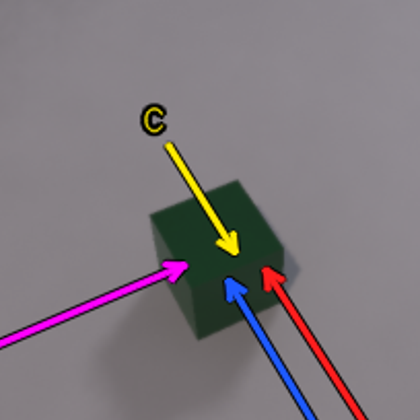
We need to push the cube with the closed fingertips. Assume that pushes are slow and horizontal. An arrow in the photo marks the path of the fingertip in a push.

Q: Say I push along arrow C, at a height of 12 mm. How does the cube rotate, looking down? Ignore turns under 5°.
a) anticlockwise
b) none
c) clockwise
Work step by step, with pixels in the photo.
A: The push goes from [168, 145] to [235, 252].
In the photo, it goes mostly down.
The center of mass is at [217, 259].
The push's line passes right of the center of mass.
Pushing down, right of the center of mass, turns it clockwise.
Answer: c
